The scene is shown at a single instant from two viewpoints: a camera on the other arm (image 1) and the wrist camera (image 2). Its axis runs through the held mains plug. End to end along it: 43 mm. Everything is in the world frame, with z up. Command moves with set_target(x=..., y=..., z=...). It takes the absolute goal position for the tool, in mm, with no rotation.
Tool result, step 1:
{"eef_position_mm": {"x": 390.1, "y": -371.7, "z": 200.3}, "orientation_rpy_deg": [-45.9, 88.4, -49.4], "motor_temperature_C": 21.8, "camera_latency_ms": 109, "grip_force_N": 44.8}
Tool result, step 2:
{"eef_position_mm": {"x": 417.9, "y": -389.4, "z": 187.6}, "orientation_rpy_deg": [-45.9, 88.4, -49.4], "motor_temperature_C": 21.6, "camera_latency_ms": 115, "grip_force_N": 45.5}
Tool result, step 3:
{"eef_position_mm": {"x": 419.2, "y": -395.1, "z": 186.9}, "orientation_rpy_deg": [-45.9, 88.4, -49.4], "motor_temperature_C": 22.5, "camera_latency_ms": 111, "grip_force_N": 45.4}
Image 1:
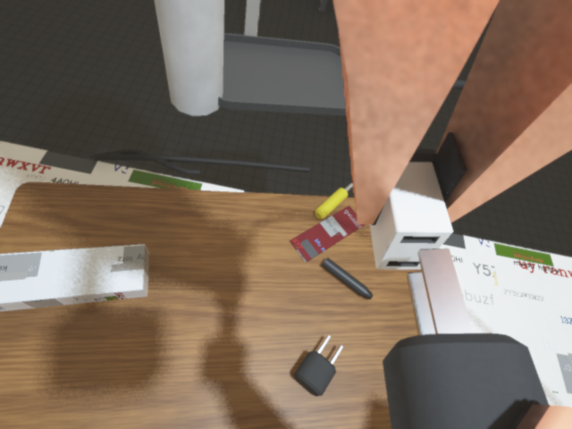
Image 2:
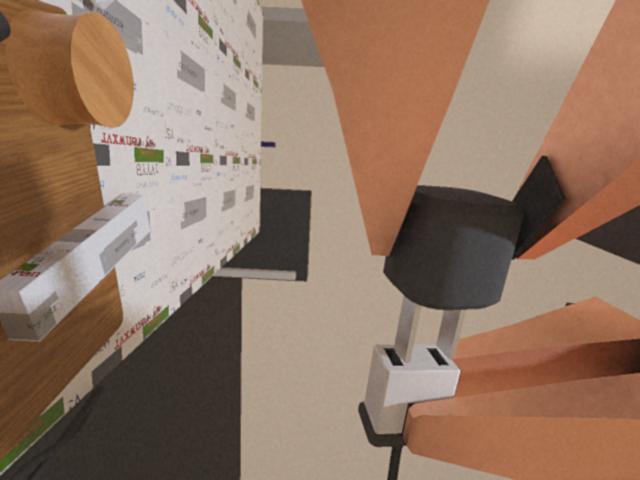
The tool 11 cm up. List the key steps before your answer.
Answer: Now at {"x": 419.2, "y": -395.1, "z": 186.9}
Move by {"x": 0.0, "y": 0.0, "z": 110.0}
x: 419.2 + 0.0 = 419.2
y: -395.1 + 0.0 = -395.1
z: 186.9 + 110.0 = 296.9
Final answer: set_target(x=419.2, y=-395.1, z=296.9)

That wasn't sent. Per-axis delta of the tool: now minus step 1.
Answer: {"x": 29.1, "y": -23.4, "z": -13.4}

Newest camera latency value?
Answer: 111 ms
